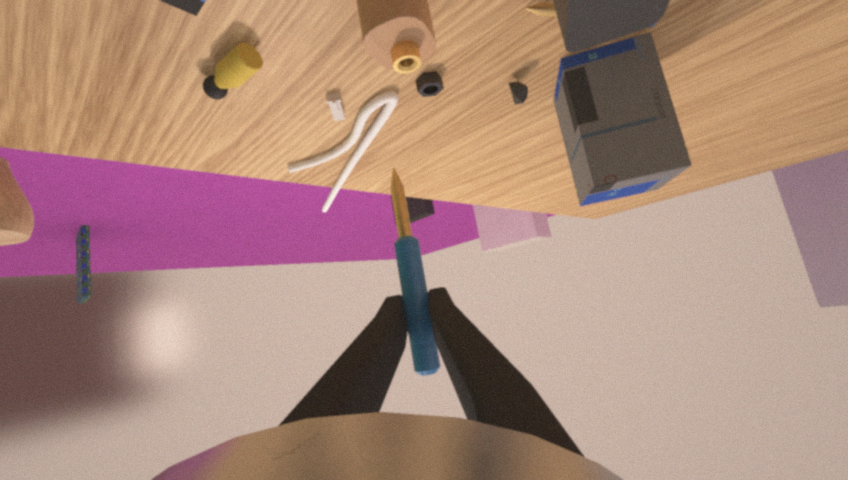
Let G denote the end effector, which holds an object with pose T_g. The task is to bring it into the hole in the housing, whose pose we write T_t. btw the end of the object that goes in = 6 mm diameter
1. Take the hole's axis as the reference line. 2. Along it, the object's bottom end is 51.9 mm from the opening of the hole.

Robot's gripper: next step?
Move the object 14 mm to the right and 4 mm further from the camera. Then slide it straight in.
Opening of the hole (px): (407, 64)
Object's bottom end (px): (393, 168)
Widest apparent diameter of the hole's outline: 15 px
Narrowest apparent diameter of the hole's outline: 9 px
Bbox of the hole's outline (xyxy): [400, 60, 414, 69]
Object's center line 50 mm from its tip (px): (412, 279)
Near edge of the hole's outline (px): (406, 60)
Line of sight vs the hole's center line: 55.7°
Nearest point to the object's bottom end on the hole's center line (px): (426, 166)
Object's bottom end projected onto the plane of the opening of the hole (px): (376, 64)
